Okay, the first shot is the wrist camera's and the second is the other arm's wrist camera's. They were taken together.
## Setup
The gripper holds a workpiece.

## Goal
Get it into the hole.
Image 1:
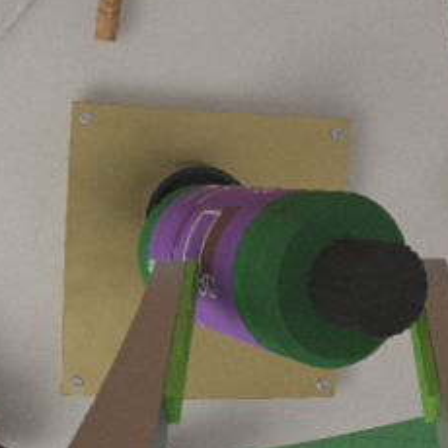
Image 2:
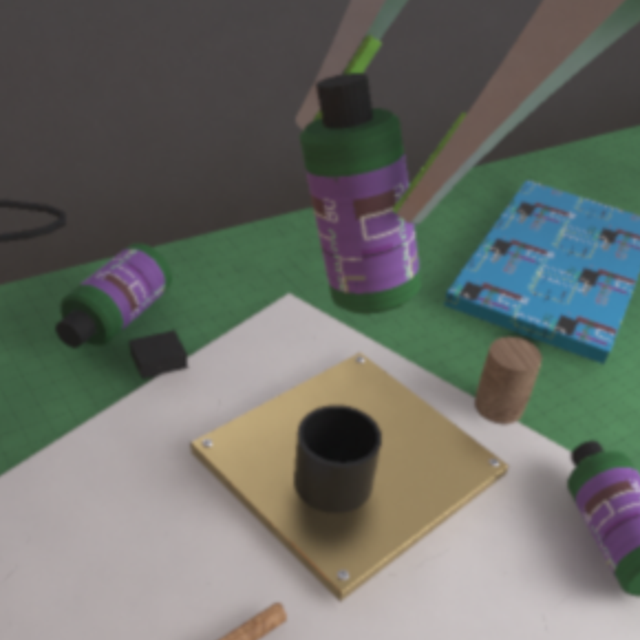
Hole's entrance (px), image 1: x=200, y=220
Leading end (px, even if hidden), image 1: x=197, y=251
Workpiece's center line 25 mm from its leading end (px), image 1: x=249, y=263
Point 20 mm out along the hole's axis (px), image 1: x=209, y=229
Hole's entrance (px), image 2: x=339, y=434
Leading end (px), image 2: x=376, y=295
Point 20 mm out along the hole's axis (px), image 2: x=344, y=400
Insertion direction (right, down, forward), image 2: [-0.11, 0.73, 0.68]
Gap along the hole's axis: 80.7 mm
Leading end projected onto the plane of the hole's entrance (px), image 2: x=352, y=453
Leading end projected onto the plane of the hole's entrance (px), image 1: x=167, y=209
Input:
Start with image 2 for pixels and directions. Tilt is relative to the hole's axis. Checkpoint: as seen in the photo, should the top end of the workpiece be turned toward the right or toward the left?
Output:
right
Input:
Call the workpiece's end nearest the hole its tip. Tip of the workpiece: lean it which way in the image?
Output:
Left
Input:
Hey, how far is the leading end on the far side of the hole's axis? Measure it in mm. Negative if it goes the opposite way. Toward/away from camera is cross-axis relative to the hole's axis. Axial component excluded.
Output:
-9.7
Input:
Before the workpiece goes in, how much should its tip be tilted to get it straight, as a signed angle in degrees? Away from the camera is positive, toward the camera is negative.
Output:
+8°
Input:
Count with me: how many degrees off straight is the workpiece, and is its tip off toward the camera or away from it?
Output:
8 degrees, toward the camera.
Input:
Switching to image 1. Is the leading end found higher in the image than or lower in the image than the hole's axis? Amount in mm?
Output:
Higher, 3.9 mm
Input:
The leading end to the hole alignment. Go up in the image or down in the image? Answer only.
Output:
Down
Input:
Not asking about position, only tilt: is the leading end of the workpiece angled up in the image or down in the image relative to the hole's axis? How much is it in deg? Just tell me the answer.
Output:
Down, 4°
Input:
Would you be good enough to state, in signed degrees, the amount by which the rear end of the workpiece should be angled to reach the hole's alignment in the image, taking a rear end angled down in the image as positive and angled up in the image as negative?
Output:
+4°
